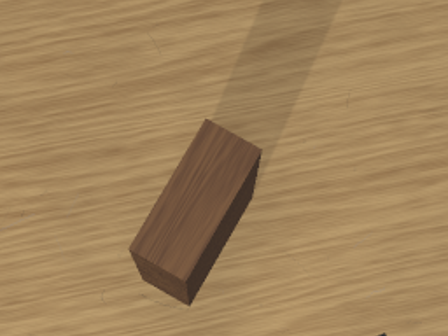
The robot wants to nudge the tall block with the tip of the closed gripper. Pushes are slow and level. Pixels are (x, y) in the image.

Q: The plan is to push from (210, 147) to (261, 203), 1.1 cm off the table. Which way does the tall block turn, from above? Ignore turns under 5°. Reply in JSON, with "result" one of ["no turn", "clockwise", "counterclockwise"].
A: {"result": "clockwise"}
